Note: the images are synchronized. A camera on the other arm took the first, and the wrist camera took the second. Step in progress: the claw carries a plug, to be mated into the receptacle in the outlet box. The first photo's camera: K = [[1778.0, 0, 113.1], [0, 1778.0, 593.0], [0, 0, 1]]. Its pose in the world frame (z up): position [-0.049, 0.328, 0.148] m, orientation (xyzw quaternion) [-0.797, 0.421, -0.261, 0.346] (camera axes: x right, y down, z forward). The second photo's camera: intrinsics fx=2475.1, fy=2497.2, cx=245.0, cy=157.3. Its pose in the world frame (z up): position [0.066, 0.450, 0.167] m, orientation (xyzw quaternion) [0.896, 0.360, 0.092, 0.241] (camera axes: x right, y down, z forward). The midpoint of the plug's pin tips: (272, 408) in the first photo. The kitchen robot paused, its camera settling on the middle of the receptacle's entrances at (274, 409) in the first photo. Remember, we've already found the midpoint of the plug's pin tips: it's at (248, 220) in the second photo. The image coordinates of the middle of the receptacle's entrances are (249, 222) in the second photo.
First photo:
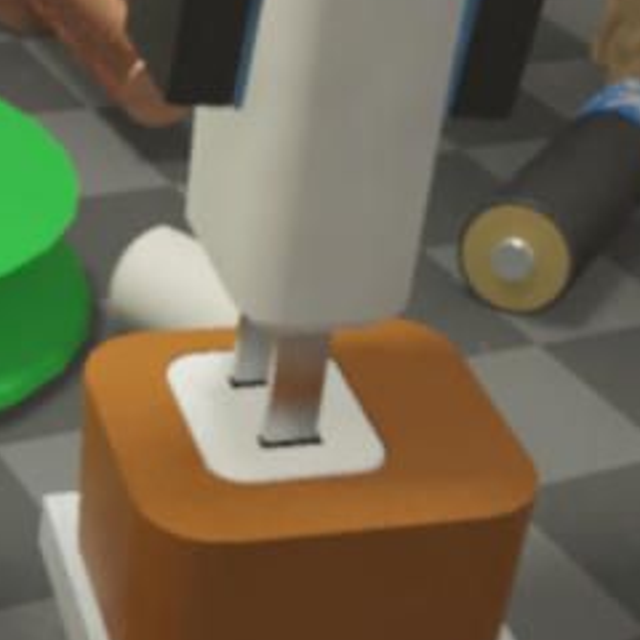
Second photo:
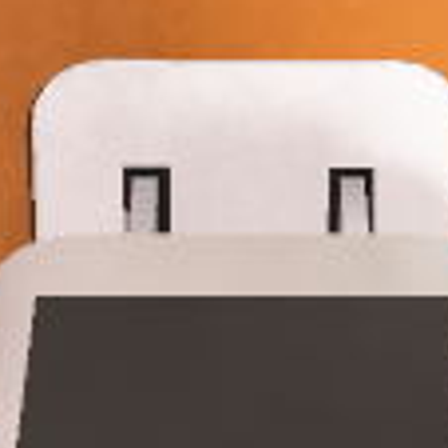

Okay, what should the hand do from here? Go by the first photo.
It's lined up and straight, so slide it straight in.
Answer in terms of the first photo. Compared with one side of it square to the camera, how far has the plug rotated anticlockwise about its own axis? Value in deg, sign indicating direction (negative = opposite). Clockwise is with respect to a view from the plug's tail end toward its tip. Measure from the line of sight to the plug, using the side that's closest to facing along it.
+21
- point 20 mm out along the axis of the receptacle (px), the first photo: (294, 260)
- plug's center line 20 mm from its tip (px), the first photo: (293, 258)
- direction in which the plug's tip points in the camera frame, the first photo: [-0.06, 0.77, 0.64]
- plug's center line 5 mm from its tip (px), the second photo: (248, 259)
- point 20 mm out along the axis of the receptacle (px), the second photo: (246, 390)
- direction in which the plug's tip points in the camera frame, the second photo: [0.01, -0.44, 0.90]
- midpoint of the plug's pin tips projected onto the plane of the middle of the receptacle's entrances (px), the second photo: (248, 218)
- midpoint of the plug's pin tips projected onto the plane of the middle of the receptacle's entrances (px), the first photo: (272, 409)
